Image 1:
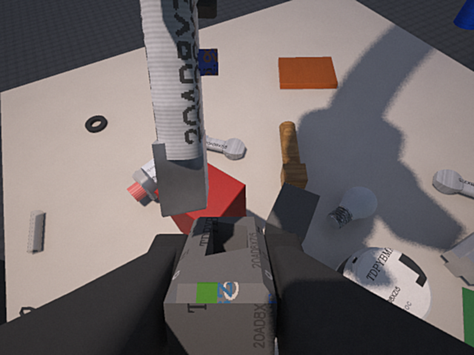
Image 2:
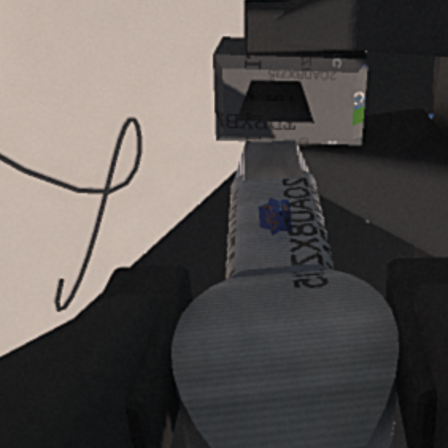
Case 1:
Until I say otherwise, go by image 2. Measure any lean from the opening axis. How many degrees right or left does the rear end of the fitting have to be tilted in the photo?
5° left.

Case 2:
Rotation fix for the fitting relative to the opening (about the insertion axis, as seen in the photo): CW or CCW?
CW

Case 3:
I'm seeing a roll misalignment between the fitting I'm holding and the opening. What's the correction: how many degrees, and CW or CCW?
4° CW

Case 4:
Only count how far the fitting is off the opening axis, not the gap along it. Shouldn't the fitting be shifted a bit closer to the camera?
Yes
